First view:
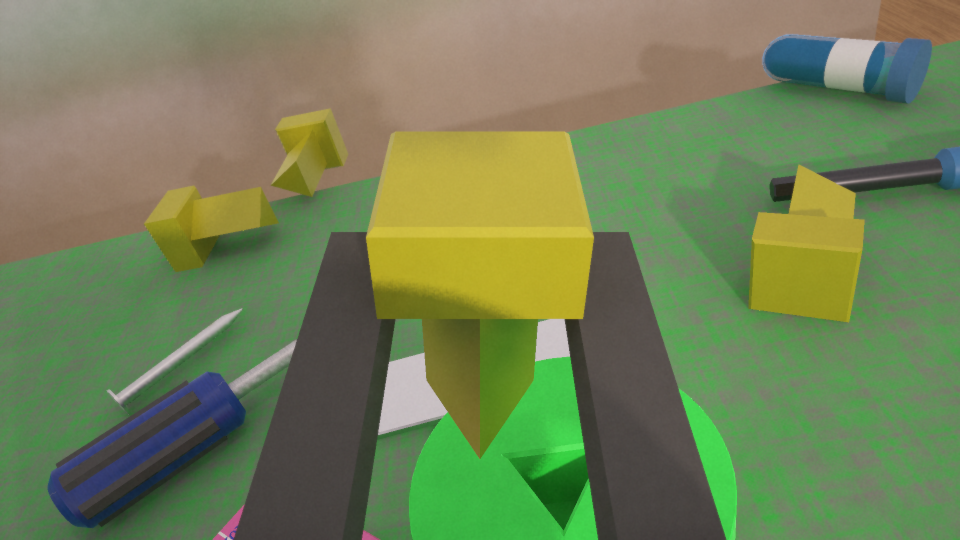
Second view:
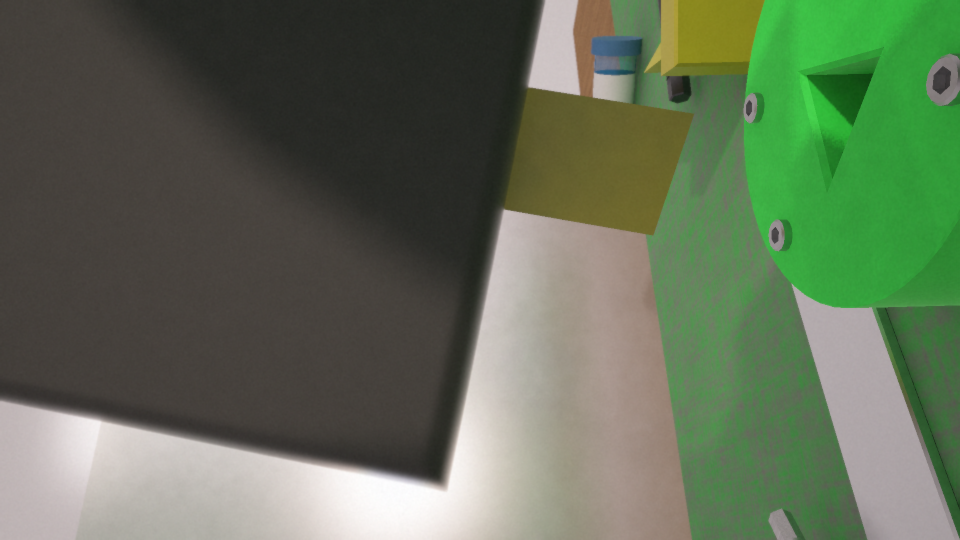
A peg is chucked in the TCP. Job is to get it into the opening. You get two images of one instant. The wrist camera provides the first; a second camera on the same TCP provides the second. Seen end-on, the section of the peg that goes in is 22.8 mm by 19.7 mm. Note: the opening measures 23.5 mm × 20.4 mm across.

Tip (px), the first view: [479, 404]
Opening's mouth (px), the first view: [557, 474]
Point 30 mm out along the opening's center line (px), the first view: [536, 390]
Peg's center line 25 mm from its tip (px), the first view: [479, 314]
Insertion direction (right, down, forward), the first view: [0.22, 0.77, 0.60]
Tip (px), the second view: [669, 158]
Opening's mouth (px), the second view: [832, 105]
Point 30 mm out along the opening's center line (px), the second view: [665, 109]
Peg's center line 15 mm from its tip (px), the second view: [581, 144]
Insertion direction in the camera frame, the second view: [1.00, -0.03, 0.01]
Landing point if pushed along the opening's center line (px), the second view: [856, 154]
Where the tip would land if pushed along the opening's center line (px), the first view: [509, 491]
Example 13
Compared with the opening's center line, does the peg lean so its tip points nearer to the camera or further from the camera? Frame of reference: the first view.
Further
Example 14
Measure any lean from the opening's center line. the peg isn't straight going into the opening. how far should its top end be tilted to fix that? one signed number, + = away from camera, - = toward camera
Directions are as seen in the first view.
+2.4°
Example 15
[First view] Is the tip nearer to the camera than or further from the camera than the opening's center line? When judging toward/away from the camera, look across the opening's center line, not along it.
Nearer
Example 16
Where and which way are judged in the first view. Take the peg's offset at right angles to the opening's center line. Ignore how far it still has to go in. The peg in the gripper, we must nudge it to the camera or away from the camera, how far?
Away from the camera, 0.6 mm.
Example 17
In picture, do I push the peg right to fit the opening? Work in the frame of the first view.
Yes
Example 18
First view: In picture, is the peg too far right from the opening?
No
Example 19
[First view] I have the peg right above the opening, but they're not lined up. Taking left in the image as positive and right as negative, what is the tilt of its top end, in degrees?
-12.2°
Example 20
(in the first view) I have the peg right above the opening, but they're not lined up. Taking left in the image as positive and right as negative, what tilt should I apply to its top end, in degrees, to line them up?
12.2°
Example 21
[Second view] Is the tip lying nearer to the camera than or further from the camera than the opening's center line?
Nearer
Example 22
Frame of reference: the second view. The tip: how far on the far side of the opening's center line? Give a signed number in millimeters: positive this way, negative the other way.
-8.6
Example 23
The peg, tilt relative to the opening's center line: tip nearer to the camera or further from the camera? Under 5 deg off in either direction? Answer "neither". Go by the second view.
Nearer
